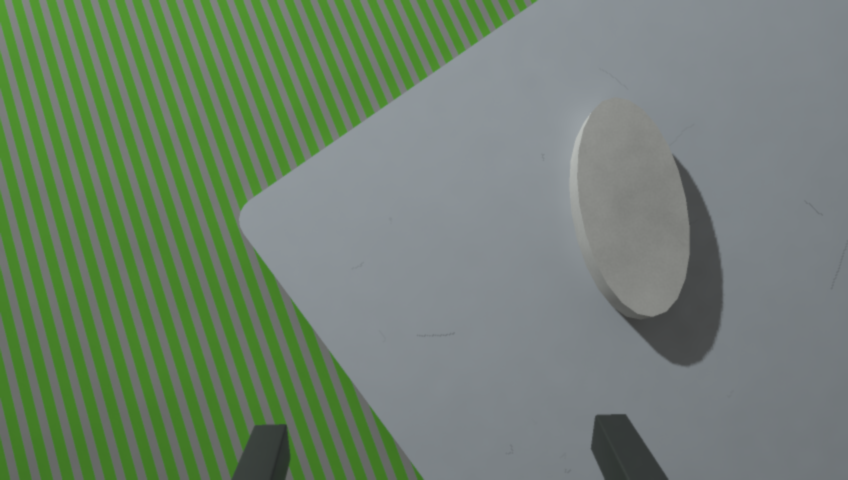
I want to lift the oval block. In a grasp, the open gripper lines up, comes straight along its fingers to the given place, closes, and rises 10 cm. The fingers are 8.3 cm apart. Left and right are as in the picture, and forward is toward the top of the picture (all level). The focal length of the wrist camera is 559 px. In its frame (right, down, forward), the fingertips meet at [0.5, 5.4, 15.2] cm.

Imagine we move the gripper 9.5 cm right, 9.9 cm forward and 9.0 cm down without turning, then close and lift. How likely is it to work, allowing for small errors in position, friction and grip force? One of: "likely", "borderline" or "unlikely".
likely

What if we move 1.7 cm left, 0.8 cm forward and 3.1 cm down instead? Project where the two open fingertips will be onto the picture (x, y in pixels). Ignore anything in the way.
[255, 404] and [508, 397]

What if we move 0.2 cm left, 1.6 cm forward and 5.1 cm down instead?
[313, 378] and [539, 372]
